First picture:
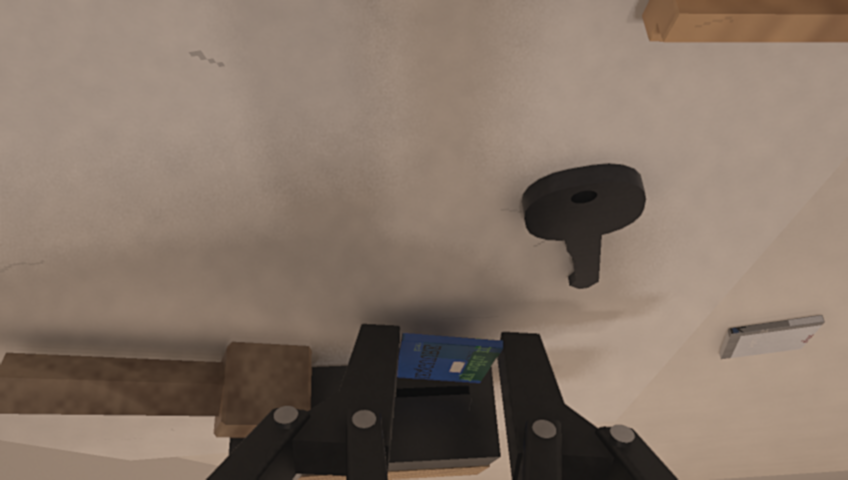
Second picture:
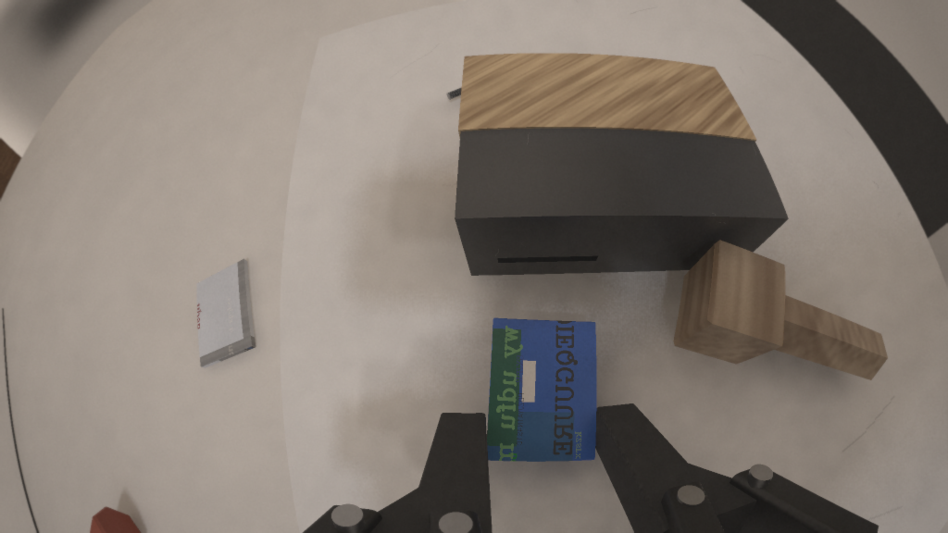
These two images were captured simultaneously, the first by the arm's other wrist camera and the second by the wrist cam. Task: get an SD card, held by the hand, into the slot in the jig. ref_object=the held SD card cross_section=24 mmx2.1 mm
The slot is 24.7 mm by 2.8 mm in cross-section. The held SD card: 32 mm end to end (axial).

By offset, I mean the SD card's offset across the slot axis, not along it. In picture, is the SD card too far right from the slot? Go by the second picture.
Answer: No
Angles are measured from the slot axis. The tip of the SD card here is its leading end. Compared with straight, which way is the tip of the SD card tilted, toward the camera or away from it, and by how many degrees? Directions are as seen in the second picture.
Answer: Toward the camera, 2°
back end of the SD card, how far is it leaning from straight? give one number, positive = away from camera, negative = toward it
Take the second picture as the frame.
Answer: +2°
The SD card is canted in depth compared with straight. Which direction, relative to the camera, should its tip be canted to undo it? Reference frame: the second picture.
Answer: Away from the camera
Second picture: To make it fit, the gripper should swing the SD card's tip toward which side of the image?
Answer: Left
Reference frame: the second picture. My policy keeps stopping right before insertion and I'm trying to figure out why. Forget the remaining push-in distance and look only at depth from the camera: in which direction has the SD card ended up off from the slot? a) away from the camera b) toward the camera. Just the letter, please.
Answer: a
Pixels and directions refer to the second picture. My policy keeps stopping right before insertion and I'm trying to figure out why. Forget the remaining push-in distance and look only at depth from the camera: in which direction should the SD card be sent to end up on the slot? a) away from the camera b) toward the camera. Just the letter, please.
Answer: b
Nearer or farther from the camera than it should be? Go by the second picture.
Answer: farther
